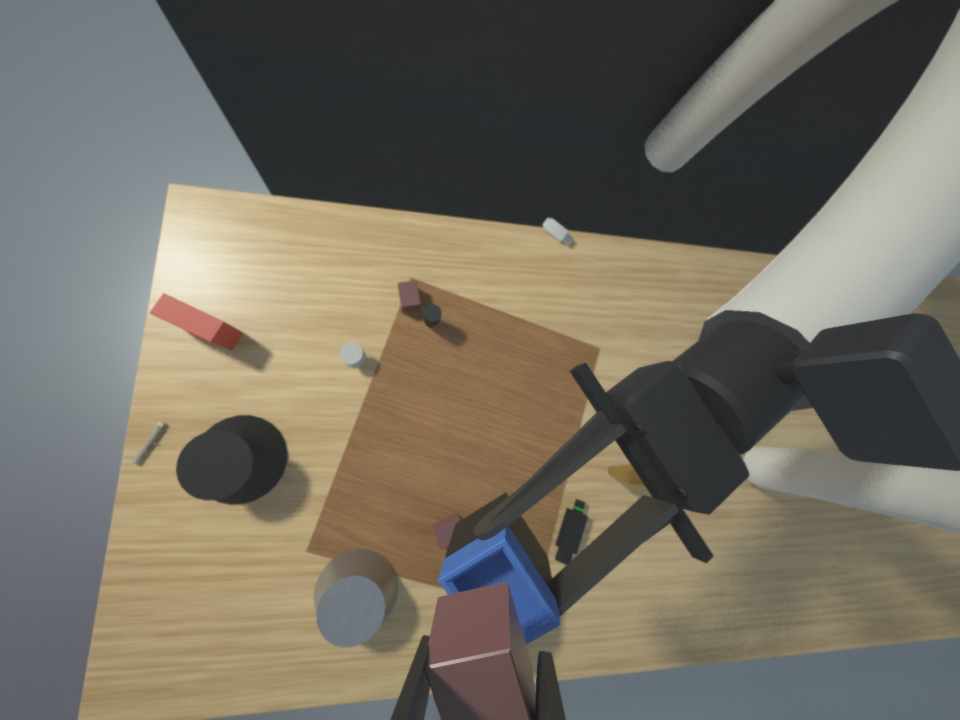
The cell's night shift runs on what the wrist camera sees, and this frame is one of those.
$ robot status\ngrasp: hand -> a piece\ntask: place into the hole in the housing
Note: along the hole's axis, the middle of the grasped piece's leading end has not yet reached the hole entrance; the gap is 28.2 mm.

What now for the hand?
Tilt the piece's rear end 2° left and 6° closer to the camera, pivoting on its leading end. Turn it 18° counterclockwise, as seen from its rear end. Move the piece 4 mm right and 10 mm farther from the camera. Then slide it straight in.
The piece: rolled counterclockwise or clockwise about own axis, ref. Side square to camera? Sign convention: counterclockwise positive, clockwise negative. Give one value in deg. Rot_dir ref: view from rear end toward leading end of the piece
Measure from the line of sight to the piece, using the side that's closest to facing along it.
17
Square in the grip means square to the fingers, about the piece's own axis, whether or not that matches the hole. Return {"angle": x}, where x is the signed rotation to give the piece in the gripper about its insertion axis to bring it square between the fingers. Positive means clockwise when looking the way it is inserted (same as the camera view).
{"angle": 19}
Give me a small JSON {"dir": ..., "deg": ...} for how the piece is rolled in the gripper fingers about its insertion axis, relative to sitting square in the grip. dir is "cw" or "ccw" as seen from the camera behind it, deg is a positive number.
{"dir": "ccw", "deg": 19}
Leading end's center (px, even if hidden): (485, 630)
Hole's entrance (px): (498, 602)
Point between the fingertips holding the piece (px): (484, 664)
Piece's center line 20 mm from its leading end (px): (483, 695)
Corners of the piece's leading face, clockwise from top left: (440, 596), (506, 582), (530, 664), (465, 677)
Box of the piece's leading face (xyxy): [440, 582, 530, 677]
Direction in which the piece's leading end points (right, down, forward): [0.05, -0.13, 0.99]
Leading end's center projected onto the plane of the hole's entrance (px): (490, 576)
